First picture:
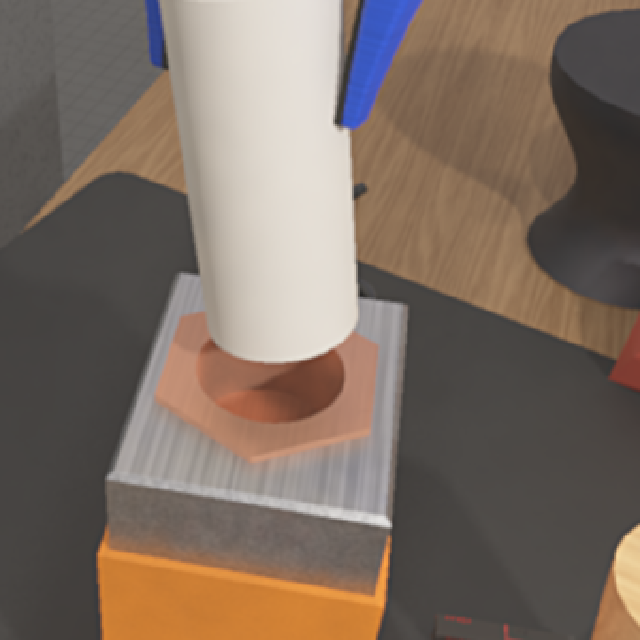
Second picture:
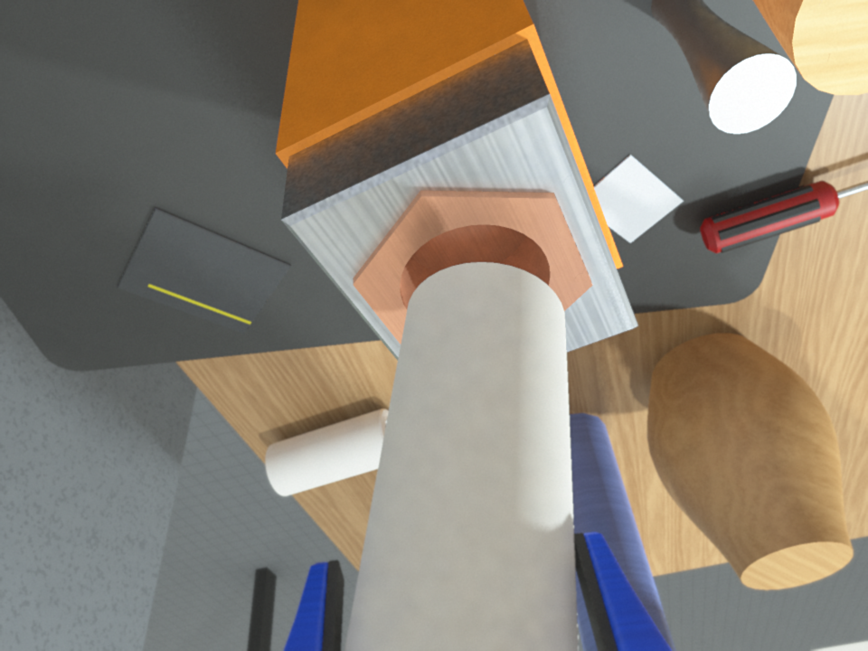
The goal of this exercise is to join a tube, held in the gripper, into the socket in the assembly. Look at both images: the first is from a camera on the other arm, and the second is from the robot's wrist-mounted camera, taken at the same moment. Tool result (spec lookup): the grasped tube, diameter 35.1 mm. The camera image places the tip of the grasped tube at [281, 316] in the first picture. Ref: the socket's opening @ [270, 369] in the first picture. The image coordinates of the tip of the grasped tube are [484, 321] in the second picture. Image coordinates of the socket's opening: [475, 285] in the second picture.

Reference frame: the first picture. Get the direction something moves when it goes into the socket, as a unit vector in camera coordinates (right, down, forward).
[-0.02, 0.74, 0.68]

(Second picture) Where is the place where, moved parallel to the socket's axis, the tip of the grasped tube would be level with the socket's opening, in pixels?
[476, 276]

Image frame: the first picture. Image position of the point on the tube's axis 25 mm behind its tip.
[272, 223]

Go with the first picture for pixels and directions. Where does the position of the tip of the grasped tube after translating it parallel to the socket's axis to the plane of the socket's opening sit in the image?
[276, 363]

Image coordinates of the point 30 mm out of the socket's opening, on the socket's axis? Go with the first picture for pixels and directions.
[279, 271]

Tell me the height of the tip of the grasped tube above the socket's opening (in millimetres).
15

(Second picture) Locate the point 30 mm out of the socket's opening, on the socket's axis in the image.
[492, 381]

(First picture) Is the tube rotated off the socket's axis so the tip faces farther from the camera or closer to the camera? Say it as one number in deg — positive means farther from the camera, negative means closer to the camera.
-5

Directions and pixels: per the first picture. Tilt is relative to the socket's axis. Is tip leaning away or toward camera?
toward

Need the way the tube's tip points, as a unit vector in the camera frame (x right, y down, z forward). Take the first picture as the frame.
[0.13, 0.80, 0.59]

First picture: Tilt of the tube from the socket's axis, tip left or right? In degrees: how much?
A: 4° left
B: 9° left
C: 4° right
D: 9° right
D

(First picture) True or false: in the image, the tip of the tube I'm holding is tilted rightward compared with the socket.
True

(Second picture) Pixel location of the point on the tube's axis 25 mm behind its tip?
[478, 412]

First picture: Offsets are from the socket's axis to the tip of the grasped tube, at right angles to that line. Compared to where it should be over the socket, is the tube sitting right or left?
right

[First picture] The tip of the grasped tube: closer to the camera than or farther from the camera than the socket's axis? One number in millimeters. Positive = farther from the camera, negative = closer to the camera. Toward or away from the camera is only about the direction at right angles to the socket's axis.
2

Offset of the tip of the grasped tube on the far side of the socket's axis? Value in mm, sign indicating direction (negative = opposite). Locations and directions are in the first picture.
2

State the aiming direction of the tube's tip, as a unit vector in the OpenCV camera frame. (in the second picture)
[0.10, -0.72, 0.68]
